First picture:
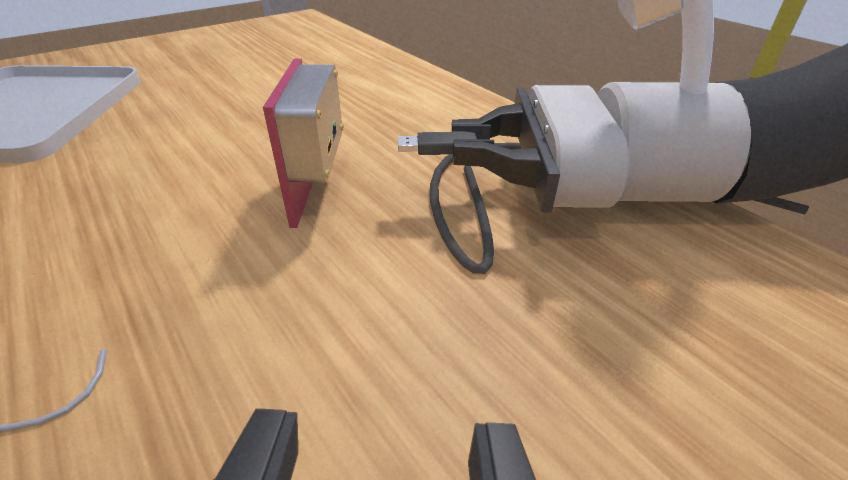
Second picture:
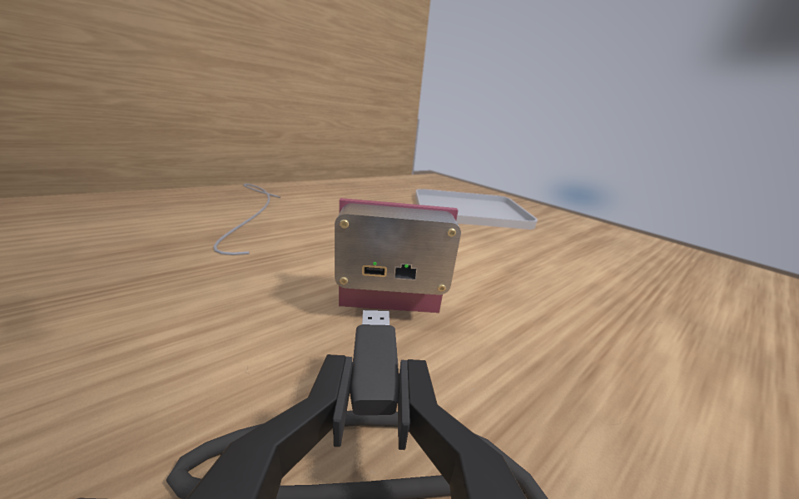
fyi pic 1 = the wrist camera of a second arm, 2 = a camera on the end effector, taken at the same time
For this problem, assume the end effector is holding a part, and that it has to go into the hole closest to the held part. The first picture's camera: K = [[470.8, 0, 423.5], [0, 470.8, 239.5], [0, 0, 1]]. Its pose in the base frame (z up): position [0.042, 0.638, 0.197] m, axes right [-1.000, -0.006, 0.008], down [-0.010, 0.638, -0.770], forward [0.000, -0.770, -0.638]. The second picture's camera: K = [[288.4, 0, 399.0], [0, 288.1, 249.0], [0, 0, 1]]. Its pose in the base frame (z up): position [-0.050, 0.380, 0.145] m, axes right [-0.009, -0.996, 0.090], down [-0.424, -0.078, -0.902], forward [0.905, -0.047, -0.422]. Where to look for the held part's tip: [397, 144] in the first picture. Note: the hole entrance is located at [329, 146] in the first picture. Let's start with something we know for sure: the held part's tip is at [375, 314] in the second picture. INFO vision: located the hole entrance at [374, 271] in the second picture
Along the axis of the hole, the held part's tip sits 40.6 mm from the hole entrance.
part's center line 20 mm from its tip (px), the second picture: [375, 345]
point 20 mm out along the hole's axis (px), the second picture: [371, 289]
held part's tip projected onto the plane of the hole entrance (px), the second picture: [380, 271]
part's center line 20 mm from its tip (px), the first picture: [431, 143]
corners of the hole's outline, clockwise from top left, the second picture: [364, 266], [385, 268], [384, 275], [363, 273]
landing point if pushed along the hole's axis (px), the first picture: [330, 143]
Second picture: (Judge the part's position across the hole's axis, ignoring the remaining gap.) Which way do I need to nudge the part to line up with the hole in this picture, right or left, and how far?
Left, 3.4 mm
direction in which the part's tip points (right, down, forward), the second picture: [-0.07, -0.43, 0.90]
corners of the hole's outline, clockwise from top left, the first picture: [330, 137], [331, 144], [328, 154], [327, 147]
